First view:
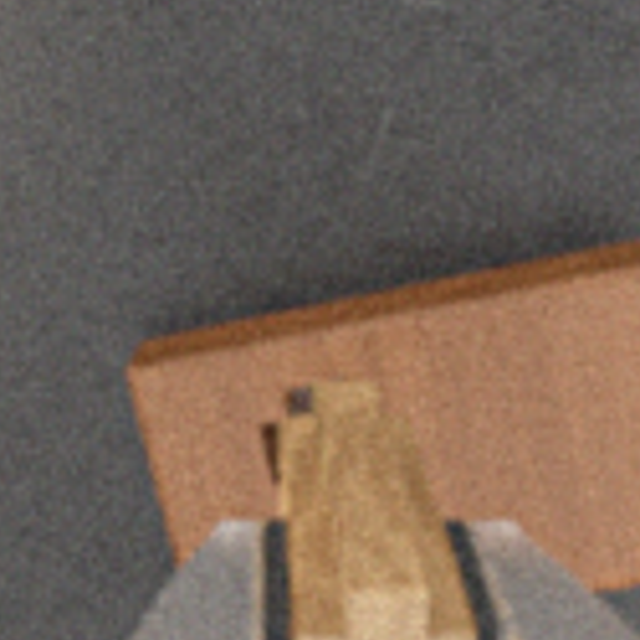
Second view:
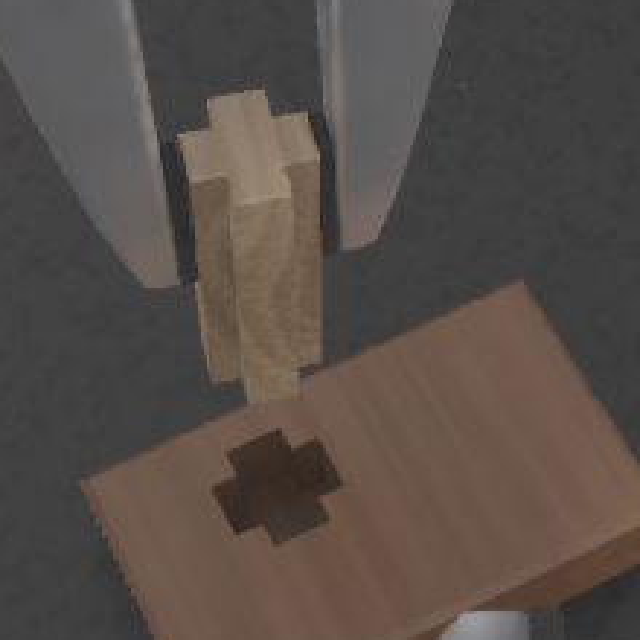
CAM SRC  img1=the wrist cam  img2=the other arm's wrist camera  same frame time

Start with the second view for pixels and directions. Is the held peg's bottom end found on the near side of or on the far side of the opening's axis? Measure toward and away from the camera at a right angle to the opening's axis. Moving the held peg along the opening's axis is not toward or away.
Far side

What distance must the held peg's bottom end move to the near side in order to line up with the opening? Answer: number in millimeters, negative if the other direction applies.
9

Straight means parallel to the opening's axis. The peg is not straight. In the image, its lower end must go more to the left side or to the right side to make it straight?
right

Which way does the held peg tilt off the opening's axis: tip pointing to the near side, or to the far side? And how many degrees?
Far side, 3°

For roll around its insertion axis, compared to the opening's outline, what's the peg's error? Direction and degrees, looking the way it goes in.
Clockwise 13°

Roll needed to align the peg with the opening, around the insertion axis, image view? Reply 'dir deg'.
ccw 13

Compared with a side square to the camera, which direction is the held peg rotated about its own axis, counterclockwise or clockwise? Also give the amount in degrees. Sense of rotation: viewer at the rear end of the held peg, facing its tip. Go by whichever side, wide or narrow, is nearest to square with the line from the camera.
Counterclockwise, 9°
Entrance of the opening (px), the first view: [326, 443]
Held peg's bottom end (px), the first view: [343, 442]
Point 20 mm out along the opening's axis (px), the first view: [323, 498]
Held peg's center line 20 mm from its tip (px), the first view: [357, 515]
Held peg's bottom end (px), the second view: [261, 352]
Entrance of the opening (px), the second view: [277, 486]
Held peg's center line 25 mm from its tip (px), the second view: [255, 258]
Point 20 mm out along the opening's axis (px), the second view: [261, 422]
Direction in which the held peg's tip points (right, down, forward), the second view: [-0.08, 0.44, 0.89]
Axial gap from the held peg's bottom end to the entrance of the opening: 23 mm
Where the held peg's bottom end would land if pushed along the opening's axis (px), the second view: [280, 431]
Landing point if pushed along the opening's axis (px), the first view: [345, 382]

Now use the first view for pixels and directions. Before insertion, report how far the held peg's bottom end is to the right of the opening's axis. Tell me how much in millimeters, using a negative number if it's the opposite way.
2

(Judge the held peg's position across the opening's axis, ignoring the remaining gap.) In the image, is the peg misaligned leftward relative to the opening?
No
